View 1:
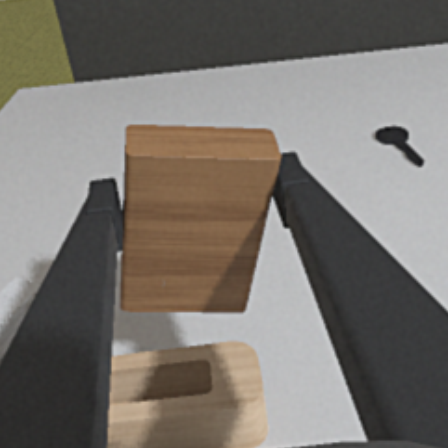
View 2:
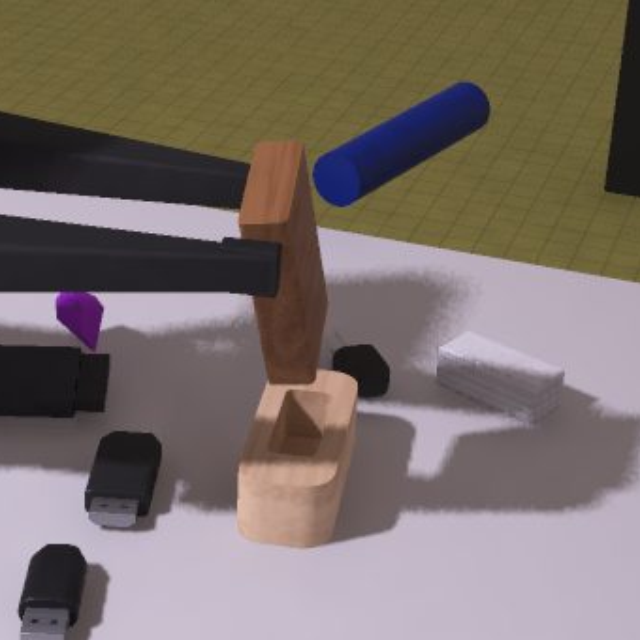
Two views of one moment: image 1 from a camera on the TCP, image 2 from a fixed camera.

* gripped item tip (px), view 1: (182,295)
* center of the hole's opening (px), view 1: (153,382)
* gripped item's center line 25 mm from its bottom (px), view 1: (190,236)
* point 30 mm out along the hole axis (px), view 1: (136,317)
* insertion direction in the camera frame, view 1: [0.17, 0.85, 0.50]
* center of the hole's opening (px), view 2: (300,422)
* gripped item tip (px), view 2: (298,341)
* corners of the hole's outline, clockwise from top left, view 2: (286,388), (334,393), (315,457), (265,451)
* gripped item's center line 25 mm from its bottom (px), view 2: (287,274)
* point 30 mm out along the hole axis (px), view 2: (305,336)
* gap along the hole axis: 36 mm
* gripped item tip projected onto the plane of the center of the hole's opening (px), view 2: (293,447)
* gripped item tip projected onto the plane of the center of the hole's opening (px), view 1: (198,376)
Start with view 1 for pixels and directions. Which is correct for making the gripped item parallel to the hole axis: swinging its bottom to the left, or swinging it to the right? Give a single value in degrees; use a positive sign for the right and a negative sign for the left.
12.0
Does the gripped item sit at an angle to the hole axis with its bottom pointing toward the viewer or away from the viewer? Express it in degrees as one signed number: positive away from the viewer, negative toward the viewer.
10.1
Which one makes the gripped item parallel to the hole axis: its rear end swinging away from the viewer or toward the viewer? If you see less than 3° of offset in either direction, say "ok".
away
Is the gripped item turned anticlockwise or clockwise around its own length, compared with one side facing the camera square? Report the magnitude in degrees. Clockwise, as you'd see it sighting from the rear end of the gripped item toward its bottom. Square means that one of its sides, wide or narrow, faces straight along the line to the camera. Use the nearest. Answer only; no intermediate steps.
9.3° anticlockwise
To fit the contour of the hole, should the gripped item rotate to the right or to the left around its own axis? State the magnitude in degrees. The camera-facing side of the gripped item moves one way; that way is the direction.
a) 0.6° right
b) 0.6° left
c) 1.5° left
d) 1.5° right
c
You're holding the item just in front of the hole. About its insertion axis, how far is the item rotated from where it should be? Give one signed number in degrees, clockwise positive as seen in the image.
-1.5°
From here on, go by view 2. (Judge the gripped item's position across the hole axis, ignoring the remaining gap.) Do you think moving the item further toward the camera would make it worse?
Yes
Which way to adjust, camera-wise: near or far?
Far.
